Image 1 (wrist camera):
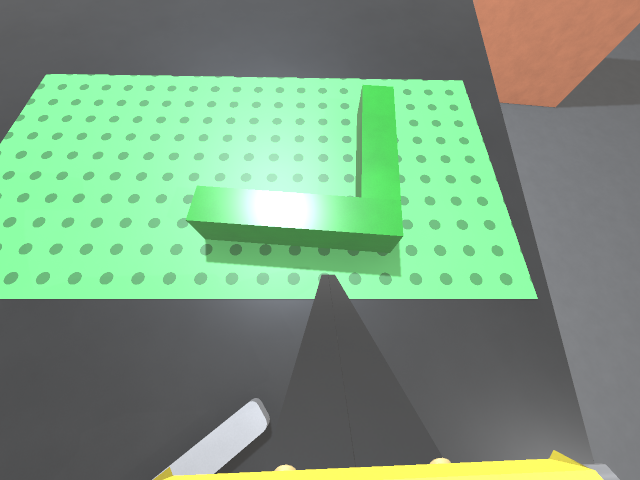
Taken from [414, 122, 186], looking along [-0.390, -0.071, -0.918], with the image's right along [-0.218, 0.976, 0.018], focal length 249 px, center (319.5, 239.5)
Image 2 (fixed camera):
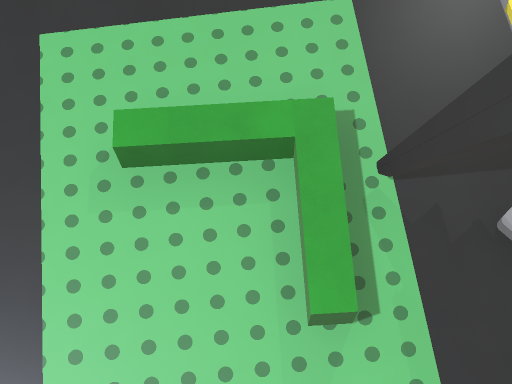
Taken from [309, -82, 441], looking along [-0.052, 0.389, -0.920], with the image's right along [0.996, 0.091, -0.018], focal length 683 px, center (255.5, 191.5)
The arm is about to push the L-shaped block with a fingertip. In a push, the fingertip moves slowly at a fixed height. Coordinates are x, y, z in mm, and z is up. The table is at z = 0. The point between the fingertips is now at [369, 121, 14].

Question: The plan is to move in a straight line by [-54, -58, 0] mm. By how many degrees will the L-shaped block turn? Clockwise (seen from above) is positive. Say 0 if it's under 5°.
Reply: 21
